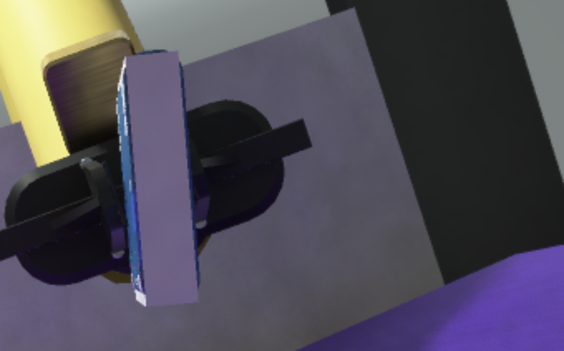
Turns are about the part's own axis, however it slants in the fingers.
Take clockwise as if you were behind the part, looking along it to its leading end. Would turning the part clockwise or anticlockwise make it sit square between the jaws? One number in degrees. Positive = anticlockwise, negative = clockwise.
-14

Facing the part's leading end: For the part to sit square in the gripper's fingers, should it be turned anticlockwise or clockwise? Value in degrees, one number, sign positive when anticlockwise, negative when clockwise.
14

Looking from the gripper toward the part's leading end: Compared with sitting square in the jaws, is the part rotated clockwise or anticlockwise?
Anticlockwise

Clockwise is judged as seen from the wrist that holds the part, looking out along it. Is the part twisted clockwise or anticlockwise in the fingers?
Anticlockwise
